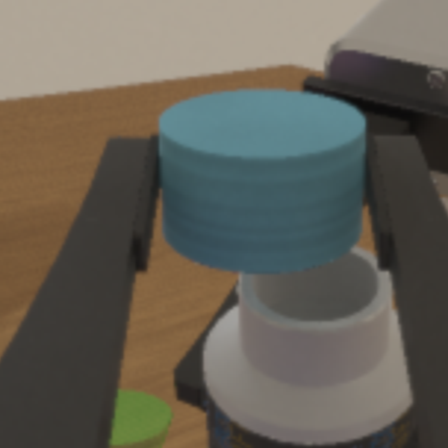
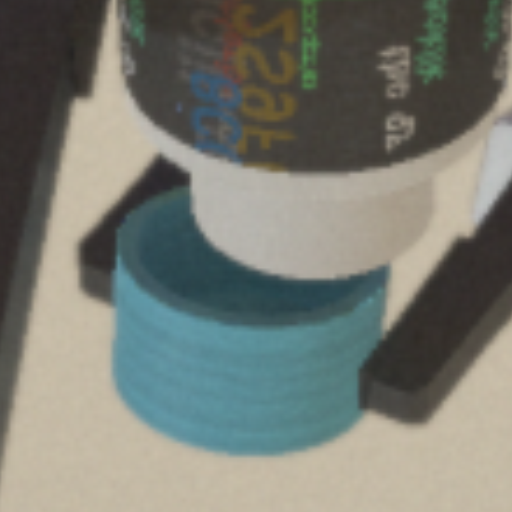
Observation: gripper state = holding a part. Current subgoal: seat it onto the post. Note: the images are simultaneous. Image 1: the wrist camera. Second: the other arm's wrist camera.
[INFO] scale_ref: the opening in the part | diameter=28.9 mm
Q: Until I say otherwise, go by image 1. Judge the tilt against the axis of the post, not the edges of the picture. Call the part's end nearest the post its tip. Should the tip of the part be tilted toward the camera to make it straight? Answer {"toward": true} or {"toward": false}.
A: {"toward": false}
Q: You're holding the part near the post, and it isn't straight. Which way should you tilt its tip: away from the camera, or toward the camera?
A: away
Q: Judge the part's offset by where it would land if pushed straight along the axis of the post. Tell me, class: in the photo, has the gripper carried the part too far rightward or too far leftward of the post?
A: It has carried it too far leftward.
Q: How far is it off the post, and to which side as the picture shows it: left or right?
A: 9.4 mm to the left
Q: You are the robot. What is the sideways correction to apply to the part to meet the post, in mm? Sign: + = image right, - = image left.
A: +9.4 mm
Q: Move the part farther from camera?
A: Yes
